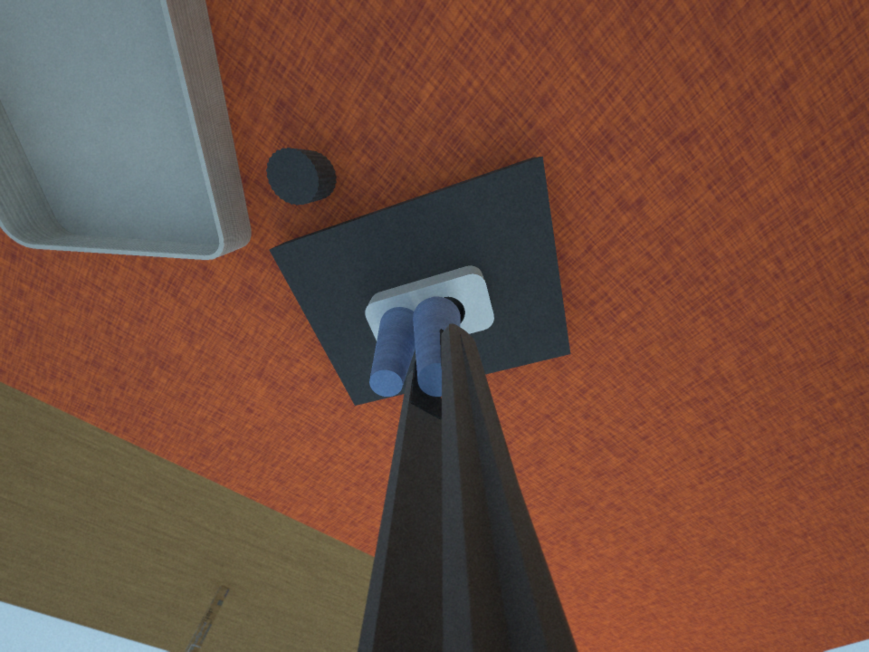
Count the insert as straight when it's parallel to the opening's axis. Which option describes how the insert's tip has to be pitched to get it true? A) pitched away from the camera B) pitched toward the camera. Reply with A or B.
B
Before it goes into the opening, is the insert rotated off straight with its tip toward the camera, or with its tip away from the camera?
It's rotated with its tip away from the camera.
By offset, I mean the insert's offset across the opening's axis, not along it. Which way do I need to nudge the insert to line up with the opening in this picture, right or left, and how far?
Right, 6 mm
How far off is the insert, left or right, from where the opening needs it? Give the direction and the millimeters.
6 mm left
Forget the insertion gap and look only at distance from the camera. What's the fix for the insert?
Move it away from the camera.
